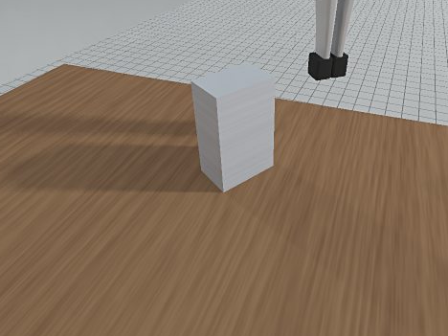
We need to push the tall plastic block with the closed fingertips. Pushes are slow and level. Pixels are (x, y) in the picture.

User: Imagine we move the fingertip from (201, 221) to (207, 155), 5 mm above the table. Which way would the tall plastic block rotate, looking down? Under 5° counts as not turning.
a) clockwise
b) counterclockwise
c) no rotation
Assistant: a
